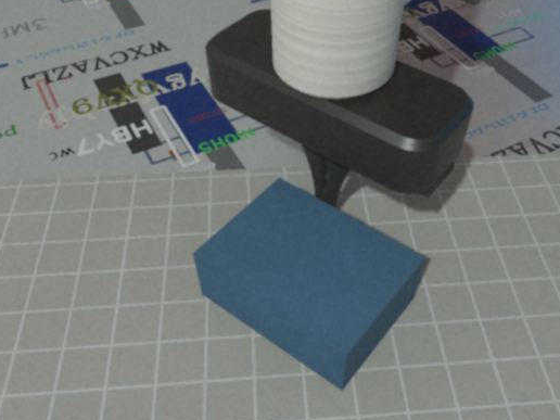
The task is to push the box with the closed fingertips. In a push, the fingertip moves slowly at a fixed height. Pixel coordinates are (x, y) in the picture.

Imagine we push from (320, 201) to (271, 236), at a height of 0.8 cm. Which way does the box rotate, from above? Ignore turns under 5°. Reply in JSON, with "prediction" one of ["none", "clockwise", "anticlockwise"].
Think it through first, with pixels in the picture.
In the picture, it goes mostly left.
The center of mass is at (308, 276). Projected to the push's height, it's at (308, 287).
The push's line passes above the center of mass.
Pushing left, above the center of mass, turns it counterclockwise.
Answer: {"prediction": "anticlockwise"}
